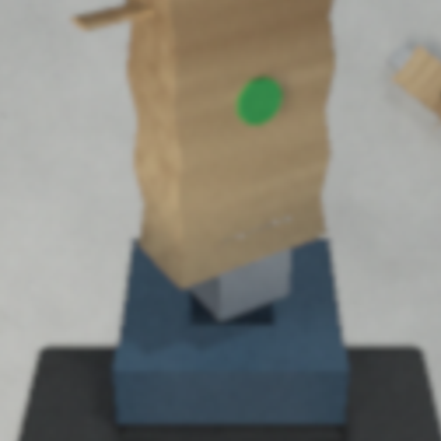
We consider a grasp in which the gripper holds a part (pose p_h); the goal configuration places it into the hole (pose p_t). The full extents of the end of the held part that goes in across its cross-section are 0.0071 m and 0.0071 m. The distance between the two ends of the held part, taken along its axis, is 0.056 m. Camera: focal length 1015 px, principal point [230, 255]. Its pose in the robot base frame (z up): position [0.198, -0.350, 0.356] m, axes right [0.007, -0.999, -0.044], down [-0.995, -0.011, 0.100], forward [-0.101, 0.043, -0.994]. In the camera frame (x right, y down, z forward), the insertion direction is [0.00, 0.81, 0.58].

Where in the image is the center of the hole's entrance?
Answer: [231, 299]
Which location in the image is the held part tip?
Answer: [233, 288]
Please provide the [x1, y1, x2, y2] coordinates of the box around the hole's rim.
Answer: [187, 273, 274, 325]
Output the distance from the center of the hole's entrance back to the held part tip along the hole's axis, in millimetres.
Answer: 5
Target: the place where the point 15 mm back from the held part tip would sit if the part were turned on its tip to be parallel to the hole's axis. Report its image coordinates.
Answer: [233, 140]
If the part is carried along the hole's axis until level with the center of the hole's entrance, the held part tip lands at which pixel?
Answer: [233, 328]
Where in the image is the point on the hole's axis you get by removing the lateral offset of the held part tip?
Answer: [231, 259]
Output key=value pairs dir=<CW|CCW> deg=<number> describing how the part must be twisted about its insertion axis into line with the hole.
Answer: dir=CW deg=32
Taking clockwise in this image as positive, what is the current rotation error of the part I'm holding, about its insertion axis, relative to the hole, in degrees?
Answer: -32°
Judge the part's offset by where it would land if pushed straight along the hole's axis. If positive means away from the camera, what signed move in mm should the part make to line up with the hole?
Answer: +4 mm
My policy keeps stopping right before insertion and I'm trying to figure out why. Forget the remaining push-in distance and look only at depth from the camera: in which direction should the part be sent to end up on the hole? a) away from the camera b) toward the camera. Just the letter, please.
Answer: a
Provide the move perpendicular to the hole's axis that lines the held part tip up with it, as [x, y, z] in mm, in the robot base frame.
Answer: [2.2, 0.4, -3.8]
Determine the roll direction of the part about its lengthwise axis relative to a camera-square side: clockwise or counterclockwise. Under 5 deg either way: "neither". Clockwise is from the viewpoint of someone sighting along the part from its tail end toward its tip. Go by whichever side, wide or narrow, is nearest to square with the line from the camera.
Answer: counterclockwise
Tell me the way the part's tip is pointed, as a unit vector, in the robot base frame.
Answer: [-0.87, 0.01, -0.50]
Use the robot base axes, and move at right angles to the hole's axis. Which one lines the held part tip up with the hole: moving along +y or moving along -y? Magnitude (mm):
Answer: 0 mm
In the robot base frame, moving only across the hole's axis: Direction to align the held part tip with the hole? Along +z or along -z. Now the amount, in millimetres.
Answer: 4 mm -z
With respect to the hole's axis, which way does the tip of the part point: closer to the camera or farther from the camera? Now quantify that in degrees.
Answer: 0 deg
